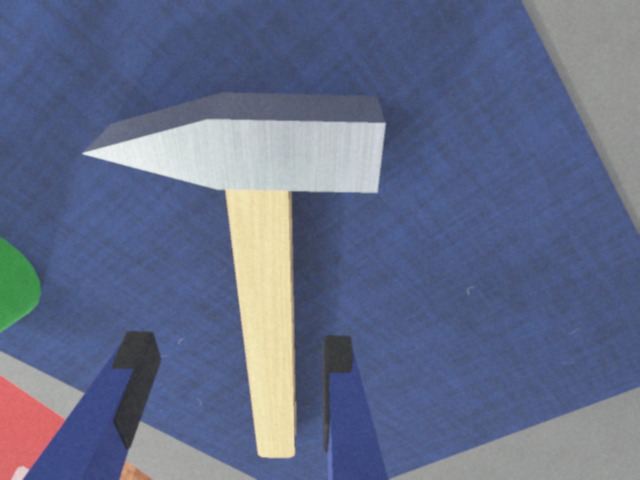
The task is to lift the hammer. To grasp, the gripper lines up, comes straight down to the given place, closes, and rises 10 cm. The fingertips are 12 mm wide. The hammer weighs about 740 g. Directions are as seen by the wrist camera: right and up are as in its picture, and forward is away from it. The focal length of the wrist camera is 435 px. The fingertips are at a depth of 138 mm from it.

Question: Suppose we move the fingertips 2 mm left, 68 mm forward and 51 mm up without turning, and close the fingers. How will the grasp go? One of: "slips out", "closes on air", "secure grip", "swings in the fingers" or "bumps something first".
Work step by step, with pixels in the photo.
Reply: Open fingertips: (207, 203) and (318, 205)
Their height above the table: 12 mm
Way in: clear.
The fingers overlap it by 10 mm from their tips.
Width at the pads: 26 mm
Once gripped, the pads press on it head-on.
Weight: about 740 g
Center of mass: (266, 173), 18 mm horizontally from the middle of where it's gripped
The pads can hold that.
Answer: secure grip

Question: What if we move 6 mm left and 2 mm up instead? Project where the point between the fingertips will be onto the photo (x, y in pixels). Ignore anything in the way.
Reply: (221, 341)

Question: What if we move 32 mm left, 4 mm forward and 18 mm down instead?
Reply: (144, 399)

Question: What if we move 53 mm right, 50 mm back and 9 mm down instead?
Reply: (455, 451)

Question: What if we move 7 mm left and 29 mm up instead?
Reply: (219, 256)

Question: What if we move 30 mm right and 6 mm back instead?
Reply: (337, 352)

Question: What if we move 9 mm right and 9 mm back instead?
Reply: (266, 355)

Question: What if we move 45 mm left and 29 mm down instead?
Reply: (99, 439)

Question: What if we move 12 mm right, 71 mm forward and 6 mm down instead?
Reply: (292, 323)
